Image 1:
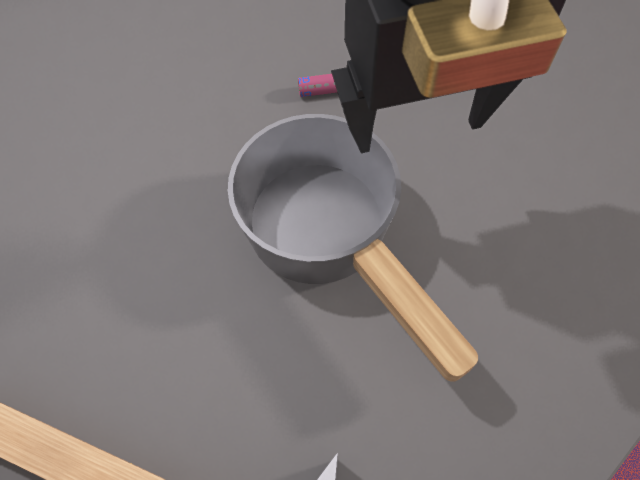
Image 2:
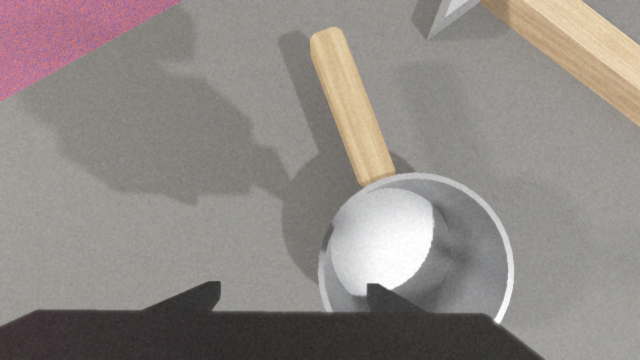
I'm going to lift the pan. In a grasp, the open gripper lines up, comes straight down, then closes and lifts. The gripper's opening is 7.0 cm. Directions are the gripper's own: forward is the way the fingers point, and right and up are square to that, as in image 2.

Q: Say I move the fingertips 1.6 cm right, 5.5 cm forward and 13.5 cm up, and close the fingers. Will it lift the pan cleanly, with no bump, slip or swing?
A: No.
